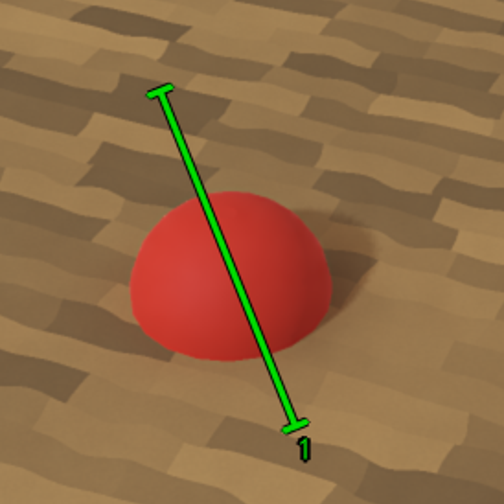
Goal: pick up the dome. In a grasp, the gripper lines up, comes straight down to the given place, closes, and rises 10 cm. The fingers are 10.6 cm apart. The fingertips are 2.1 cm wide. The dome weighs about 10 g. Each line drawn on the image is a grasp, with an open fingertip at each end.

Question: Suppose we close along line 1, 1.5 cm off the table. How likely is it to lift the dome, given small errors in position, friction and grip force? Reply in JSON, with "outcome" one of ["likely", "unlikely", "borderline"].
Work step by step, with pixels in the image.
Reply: Open fingertips: (160, 91) and (295, 426)
Way in: clear.
The fingers overlap it by 0.5 cm from their tips.
They meet a corner or a slope.
That's too steep for friction to hold.
Answer: {"outcome": "unlikely"}
